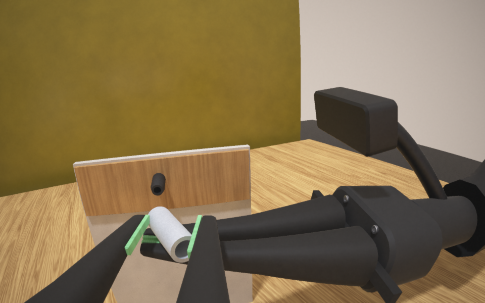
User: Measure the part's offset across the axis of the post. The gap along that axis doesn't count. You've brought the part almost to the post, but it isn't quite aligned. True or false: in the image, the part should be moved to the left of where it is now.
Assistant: True
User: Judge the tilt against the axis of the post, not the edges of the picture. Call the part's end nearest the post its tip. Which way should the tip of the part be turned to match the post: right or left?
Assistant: Right
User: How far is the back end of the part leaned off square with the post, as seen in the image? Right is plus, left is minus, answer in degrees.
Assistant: 22°
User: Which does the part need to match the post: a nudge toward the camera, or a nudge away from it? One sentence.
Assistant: It needs a nudge toward the camera.
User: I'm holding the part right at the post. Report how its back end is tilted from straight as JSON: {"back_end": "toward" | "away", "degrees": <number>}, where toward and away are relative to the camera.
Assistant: {"back_end": "toward", "degrees": 5}
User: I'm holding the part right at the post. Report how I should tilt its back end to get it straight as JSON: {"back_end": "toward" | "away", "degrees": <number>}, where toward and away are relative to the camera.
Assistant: {"back_end": "away", "degrees": 5}
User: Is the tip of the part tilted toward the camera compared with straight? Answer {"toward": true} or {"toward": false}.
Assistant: {"toward": false}
